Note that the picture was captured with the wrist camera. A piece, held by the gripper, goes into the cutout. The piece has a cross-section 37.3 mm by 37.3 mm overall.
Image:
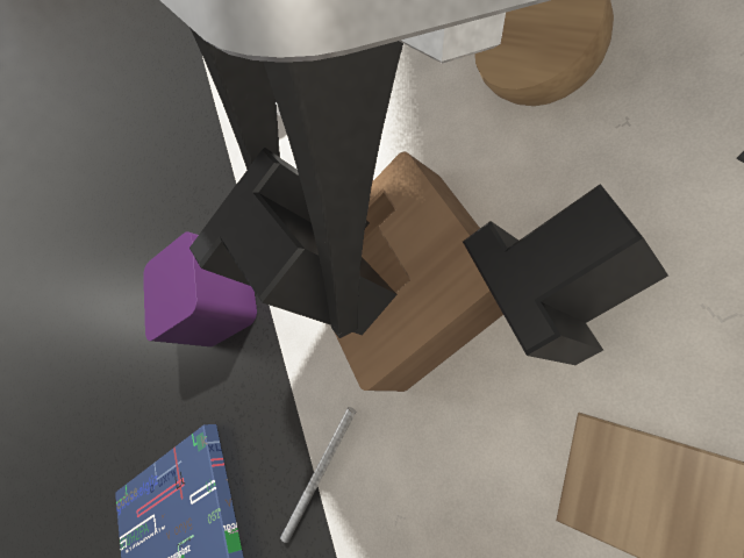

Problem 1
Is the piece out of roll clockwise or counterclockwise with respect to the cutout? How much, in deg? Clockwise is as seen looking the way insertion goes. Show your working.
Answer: Across its leading end, its midline runs from (318, 319) to (383, 240)
Matched to the cutout, that would run from (313, 311) to (389, 247)
So it's rolled about 12° counterclockwise
Final answer: Counterclockwise, 12 degrees
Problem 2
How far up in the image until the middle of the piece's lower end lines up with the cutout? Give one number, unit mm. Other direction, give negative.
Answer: 10.1
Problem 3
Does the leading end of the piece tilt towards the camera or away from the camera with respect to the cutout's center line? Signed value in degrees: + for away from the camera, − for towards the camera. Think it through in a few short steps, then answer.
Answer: Leading end at (350, 280)
30 mm back along its center line: (289, 252)
If it were straight, that would be at (283, 260)
The difference has a component of 2.4 px towards the camera
At about 2.26 px/mm, that's 2.4 / 2.26 = 1.1 mm
Its tail end leans asin(1.1 / 30) = 2° that way, so its leading end points away from the camera
Final answer: 2
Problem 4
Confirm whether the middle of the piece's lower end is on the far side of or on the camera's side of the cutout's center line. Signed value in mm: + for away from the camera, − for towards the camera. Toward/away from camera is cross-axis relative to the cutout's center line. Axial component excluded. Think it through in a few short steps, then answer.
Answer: Leading end at (350, 280), cutout at (369, 257)
Gap along the axis ≈ 19.8 mm
Pushed straight in, it lands at (384, 290)
Its miss has a component of 25.0 px towards the camera
Scale that way ≈ 2.05 px/mm
Offset = 25.0 / 2.05 = 12.2 mm
Final answer: -12.2
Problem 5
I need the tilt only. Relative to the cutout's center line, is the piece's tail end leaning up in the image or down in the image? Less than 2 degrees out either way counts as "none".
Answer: Up
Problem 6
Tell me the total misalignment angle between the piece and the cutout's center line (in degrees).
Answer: 6 degrees
